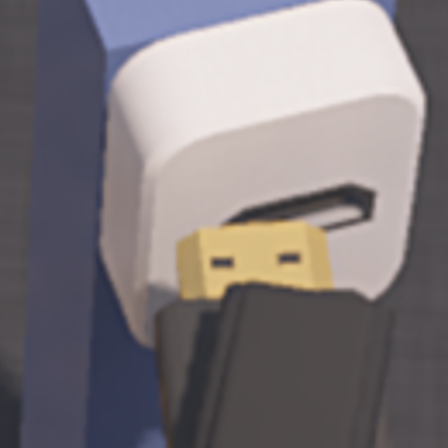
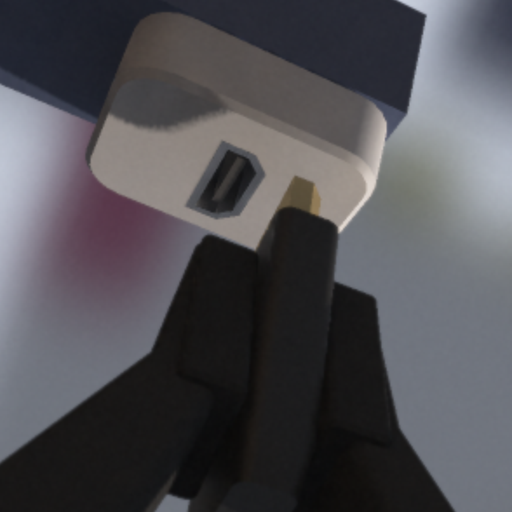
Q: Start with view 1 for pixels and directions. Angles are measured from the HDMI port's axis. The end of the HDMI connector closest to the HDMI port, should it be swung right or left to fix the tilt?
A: It should be swung left.
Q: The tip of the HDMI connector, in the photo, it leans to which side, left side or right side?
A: right
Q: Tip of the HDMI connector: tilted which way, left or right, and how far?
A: 12° to the right
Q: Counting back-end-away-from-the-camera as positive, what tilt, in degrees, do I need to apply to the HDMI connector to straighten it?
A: 5 degrees
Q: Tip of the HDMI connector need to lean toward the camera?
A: Yes
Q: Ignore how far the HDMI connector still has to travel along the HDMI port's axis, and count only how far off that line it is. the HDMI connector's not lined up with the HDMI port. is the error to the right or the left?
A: to the left
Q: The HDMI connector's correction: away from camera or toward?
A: Away from the camera.
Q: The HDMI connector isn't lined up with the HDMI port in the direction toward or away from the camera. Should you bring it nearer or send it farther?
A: Farther
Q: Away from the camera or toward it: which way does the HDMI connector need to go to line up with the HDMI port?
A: away
